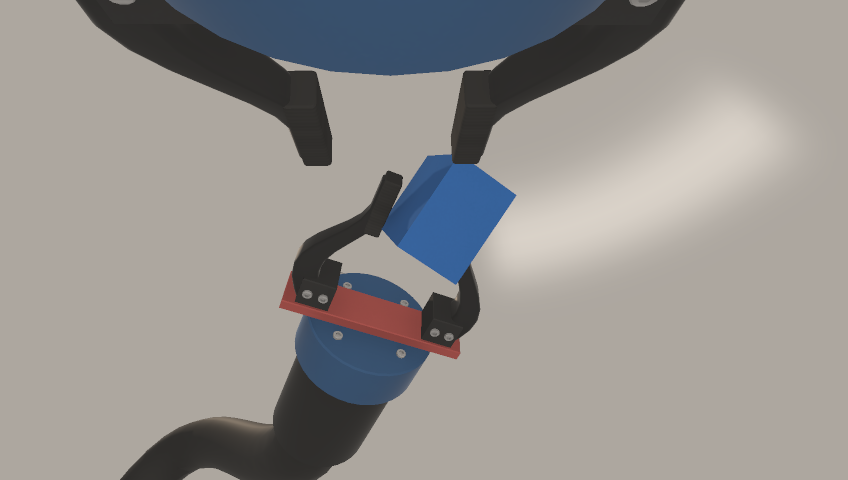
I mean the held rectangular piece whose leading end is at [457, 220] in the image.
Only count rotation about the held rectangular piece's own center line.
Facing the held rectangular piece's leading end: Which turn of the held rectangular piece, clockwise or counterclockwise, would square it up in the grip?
counterclockwise

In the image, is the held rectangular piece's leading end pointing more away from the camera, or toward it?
toward

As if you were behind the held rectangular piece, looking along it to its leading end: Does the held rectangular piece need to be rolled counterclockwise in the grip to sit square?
no

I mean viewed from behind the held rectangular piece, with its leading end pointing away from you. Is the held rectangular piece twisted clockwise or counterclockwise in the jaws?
counterclockwise

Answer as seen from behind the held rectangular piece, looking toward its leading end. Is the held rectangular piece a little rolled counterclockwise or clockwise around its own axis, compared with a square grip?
counterclockwise
